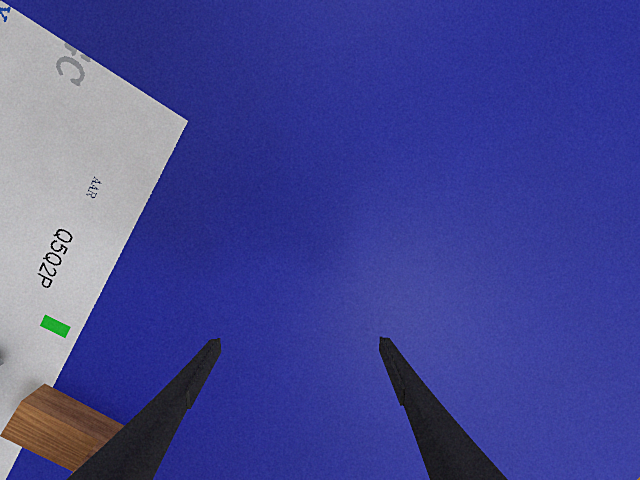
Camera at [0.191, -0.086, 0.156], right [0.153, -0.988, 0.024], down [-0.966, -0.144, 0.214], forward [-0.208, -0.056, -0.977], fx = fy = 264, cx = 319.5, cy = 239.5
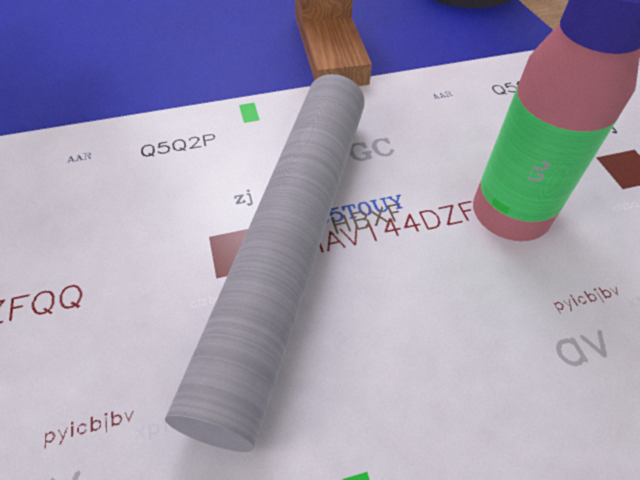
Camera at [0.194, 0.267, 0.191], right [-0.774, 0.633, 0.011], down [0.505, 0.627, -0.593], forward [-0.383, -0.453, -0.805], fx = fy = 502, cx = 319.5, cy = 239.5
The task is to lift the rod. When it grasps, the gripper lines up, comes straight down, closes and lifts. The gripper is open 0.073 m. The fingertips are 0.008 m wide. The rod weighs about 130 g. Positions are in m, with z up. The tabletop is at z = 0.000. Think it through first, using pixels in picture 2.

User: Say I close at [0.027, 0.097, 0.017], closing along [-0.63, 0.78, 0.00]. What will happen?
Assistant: Open fingertips: [291, 73] and [420, 91]
Their height above the table: 0.017 m
Way in: clear.
Between the pads: nothing. They close 0.011 m to the side of it.
Answer: The fingers miss it, and close on air.
